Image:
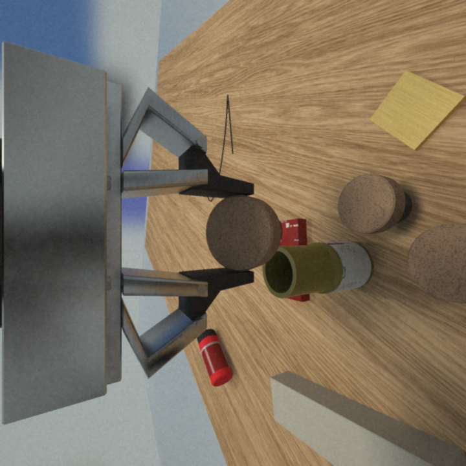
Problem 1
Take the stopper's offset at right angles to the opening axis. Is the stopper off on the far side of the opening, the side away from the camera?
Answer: No

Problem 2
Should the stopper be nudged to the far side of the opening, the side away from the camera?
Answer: Yes

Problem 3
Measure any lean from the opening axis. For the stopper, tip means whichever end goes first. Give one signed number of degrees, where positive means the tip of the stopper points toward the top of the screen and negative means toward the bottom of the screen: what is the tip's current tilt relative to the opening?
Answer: 5

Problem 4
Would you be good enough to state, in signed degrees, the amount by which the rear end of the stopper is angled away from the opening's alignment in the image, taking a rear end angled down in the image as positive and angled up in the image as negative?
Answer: +5°

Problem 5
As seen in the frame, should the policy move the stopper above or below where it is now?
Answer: Below

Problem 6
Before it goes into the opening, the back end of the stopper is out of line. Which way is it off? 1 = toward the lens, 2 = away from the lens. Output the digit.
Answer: 1
